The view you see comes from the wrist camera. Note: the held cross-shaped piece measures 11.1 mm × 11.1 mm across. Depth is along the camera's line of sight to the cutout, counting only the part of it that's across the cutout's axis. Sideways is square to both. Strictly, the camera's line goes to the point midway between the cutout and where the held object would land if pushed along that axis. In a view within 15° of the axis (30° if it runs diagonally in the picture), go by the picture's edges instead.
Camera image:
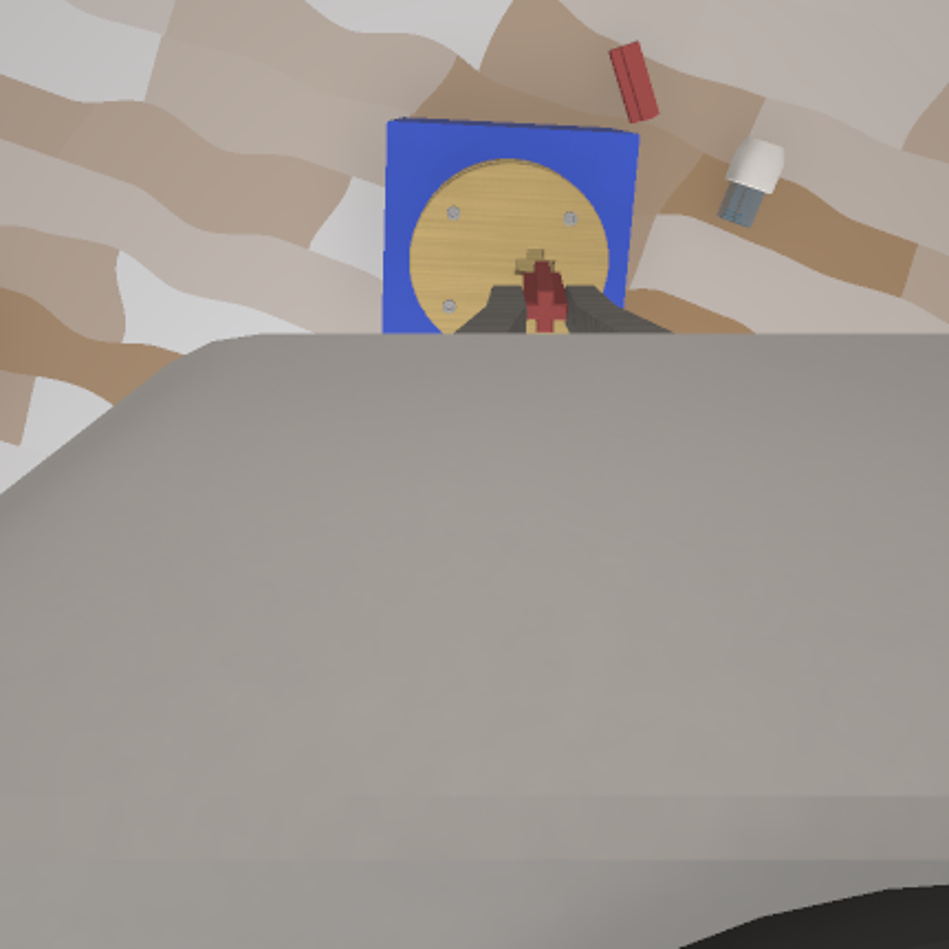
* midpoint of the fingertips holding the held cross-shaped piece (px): [543, 304]
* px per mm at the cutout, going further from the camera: 3.1
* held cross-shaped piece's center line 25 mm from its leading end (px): [544, 306]
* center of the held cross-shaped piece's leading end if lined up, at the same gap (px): [537, 273]

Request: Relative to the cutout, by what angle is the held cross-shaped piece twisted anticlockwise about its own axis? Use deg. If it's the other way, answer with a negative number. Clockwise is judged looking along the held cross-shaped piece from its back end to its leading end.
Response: 3

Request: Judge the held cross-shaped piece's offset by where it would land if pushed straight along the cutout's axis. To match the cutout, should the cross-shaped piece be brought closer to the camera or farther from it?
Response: Closer

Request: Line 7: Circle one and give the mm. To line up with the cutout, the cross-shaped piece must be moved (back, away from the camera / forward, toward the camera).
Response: Forward, toward the camera, 1.9 mm

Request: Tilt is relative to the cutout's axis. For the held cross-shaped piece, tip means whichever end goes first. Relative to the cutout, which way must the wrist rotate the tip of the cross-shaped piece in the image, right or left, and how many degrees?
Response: Left, 4 degrees

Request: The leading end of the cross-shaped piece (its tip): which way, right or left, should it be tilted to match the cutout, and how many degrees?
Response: Left, 4°

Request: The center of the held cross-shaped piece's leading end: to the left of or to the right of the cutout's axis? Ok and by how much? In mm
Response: right, 0.7 mm

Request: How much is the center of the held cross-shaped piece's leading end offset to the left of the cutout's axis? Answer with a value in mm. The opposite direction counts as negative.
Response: -0.7
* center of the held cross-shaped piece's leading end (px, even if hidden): [541, 278]
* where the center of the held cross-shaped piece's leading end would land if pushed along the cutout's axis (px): [539, 272]
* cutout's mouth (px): [534, 267]
